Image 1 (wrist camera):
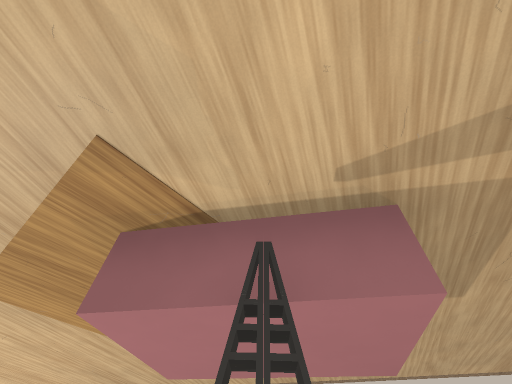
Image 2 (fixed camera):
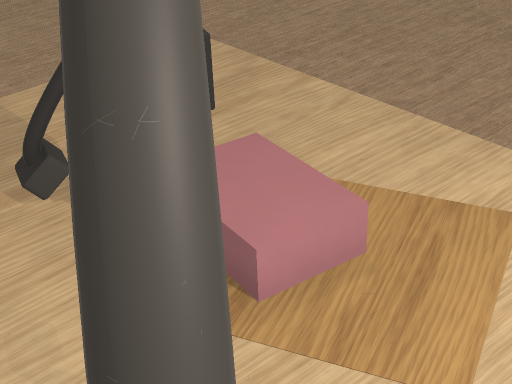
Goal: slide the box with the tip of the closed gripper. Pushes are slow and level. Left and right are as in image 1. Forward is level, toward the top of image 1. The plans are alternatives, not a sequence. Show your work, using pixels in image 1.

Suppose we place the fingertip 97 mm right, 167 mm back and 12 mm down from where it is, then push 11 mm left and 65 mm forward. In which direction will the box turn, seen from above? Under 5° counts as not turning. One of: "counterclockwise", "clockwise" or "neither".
Center of mass: [263, 306]
Path: [365, 350] to [374, 319]
Looking along the push, its line passes 79 mm right of the center of mass.
Pushing on the right turns it counterclockwise.
Answer: counterclockwise

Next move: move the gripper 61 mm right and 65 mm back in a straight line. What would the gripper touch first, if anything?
Path of the gripper's tip: [263, 247] to [357, 312]
Height above the table: 36 mm to 36 mm
After 15 mm, a finger hits the box at [300, 301].
Answer: The box

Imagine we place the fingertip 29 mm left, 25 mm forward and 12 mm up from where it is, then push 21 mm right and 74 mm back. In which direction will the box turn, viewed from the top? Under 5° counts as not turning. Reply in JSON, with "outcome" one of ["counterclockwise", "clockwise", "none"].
Center of mass: [263, 306]
Path: [186, 231] to [247, 318]
Looking along the push, its line passes 1 mm right of the center of mass.
That leaves almost no lever to turn it.
Answer: {"outcome": "none"}

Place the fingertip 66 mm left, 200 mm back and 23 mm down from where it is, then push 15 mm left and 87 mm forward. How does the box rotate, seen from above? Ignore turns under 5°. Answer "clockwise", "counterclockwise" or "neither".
Center of mass: [263, 306]
Path: [197, 345] to [163, 306]
Looking along the push, its line passes 88 mm left of the center of mass.
Pushing on the left turns it clockwise.
Answer: clockwise

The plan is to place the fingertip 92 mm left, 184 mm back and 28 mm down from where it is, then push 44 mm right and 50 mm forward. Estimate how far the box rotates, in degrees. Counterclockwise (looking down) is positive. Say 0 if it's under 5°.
Center of mass: [263, 306]
Path: [171, 332] to [207, 312]
Looking along the push, its line passes 1 mm left of the center of mass.
The fingertip meets that side 51° from head-on, so it slides along it, and the force ends up left of the center of mass.
That turns it clockwise.
Answer: -10

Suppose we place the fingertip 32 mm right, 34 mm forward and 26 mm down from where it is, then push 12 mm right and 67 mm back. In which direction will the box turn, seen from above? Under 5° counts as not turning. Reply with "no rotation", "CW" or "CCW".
Center of mass: [263, 306]
Path: [334, 157] to [331, 247]
Looking along the push, its line passes 49 mm left of the center of mass.
Pushing on the left turns it clockwise.
Answer: CW

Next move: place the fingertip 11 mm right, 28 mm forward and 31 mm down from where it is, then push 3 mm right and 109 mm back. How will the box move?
Center of mass: [263, 306]
Path: [288, 160] to [280, 279]
Looking along the push, its line passes 13 mm left of the center of mass.
Pushing on the left turns it clockwise.
Answer: It slides, and turns clockwise by about 15° (seen from above).
